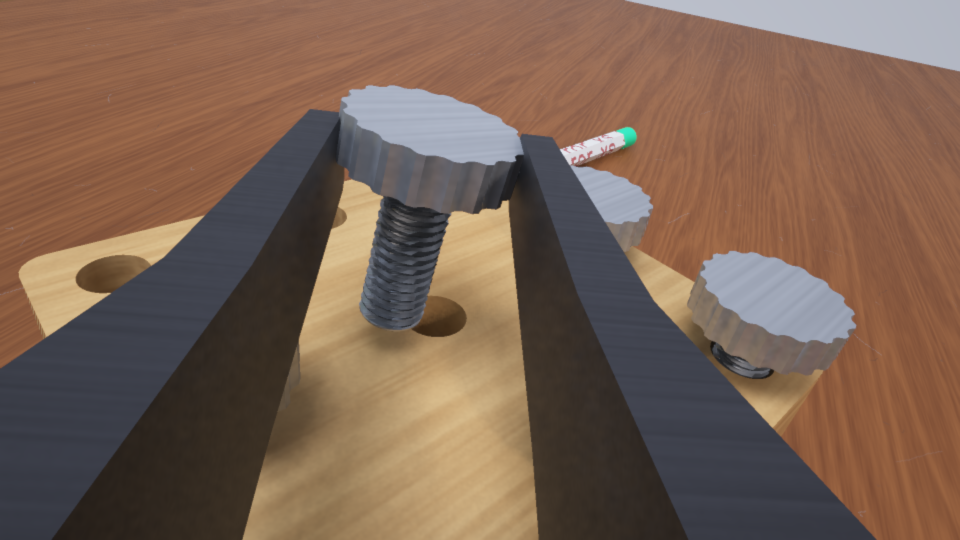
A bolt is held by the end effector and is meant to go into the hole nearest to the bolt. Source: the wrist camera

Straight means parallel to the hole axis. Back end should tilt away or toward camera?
toward
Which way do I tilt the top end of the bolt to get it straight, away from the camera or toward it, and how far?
Toward the camera, 2 degrees
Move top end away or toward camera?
toward
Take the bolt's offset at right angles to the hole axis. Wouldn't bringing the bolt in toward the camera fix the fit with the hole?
No
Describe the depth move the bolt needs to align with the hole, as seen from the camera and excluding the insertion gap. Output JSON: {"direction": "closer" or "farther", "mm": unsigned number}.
{"direction": "farther", "mm": 8.0}
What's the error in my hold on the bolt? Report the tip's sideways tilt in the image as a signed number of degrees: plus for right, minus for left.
-8°
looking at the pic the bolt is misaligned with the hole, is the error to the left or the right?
to the left
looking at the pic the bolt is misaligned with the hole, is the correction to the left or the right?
to the right
